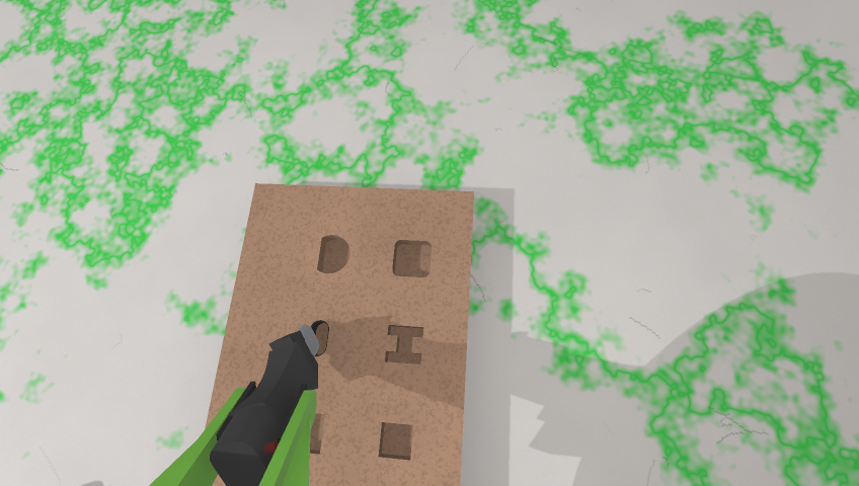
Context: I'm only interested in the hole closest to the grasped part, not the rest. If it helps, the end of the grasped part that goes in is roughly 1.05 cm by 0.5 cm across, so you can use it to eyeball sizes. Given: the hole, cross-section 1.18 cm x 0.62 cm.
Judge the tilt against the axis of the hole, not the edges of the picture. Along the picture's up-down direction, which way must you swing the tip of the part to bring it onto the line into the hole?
Downward
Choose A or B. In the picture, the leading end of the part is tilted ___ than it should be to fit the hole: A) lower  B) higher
B
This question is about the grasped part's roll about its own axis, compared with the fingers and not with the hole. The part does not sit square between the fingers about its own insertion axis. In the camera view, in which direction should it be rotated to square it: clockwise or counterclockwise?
Clockwise
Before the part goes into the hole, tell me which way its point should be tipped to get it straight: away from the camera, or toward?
Toward
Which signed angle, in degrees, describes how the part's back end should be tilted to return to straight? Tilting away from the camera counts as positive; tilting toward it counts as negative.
+12°
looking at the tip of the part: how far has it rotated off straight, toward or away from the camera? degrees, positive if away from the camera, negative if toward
+12°
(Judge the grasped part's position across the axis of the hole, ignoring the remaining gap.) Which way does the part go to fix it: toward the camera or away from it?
Toward the camera, 2.3 mm.
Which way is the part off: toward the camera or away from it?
Away from the camera, 2.3 mm.
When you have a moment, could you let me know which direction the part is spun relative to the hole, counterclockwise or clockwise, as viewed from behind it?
Counterclockwise
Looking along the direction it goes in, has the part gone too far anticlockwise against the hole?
Yes
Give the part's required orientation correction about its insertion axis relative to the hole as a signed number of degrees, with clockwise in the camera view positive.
24°
